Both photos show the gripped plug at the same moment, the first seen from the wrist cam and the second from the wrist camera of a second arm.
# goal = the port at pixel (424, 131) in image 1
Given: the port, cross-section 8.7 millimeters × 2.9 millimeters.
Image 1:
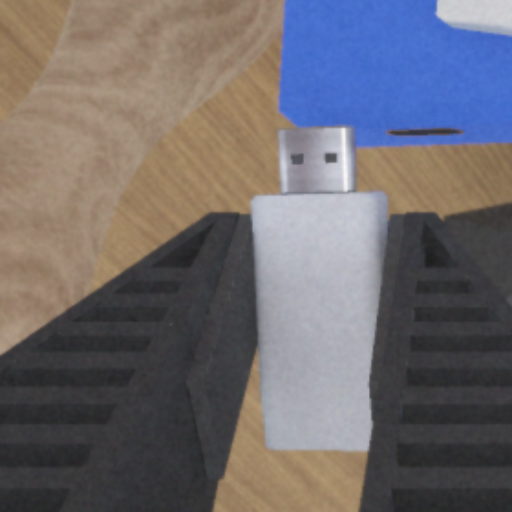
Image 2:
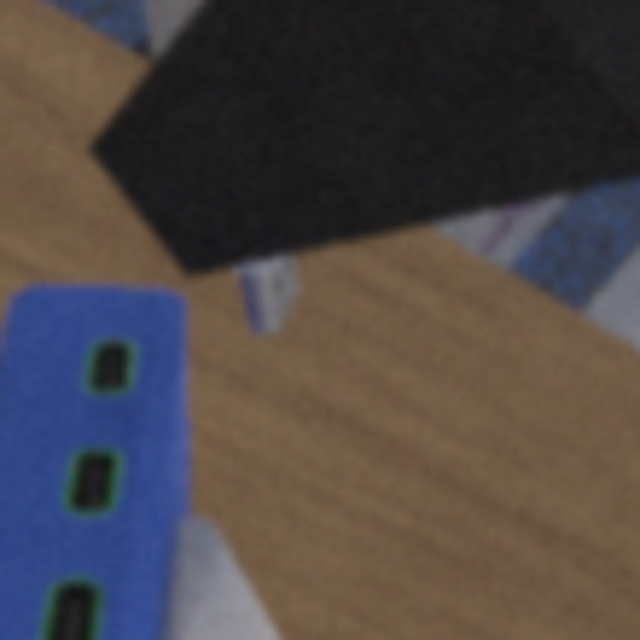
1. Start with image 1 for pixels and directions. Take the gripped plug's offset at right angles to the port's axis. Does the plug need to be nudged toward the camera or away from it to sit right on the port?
Away from it

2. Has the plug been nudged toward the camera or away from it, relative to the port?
Toward it

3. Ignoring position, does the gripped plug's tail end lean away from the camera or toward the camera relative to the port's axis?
away

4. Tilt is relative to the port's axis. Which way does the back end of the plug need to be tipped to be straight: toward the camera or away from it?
The back end needs to be tipped toward the camera.

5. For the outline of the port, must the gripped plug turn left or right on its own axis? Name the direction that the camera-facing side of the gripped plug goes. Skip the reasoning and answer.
left

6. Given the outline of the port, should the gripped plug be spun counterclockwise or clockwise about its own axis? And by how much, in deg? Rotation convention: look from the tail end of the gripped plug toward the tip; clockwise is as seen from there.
13° counterclockwise

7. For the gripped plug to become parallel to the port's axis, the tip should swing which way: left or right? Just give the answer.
right

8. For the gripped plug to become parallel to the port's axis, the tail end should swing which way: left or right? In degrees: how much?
5° left

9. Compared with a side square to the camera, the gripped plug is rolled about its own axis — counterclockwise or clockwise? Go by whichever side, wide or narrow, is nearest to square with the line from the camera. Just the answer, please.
counterclockwise

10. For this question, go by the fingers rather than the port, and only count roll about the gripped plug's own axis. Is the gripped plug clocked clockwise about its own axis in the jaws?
no

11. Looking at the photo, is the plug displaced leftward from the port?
Yes

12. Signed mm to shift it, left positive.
-11.7 mm
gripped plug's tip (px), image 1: (316, 126)
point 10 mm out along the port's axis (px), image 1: (420, 219)
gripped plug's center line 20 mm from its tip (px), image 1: (324, 316)
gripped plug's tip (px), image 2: (275, 311)
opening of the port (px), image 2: (110, 367)
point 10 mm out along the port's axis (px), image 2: (107, 249)
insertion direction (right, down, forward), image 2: [0.00, 0.92, 0.40]
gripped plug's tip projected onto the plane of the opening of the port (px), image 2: (275, 331)
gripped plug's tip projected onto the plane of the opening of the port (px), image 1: (317, 110)

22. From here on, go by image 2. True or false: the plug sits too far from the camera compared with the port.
True

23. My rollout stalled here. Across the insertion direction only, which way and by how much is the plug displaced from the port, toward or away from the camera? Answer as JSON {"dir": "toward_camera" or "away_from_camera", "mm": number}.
{"dir": "away_from_camera", "mm": 5.8}
